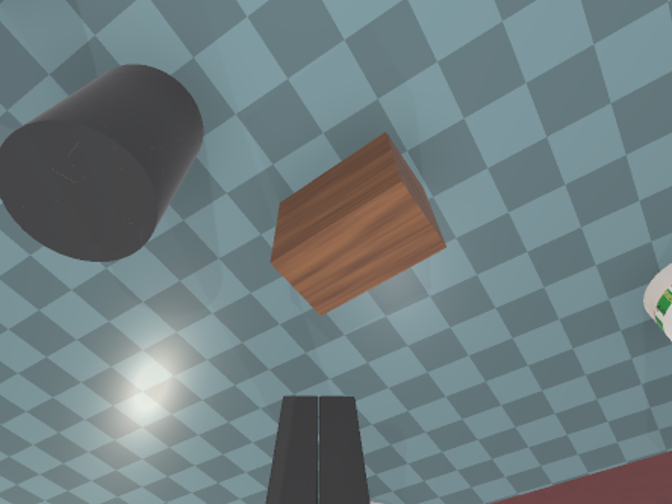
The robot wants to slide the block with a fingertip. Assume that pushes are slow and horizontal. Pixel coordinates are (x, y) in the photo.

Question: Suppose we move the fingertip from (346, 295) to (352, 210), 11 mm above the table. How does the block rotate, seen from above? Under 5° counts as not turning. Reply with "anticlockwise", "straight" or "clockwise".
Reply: clockwise
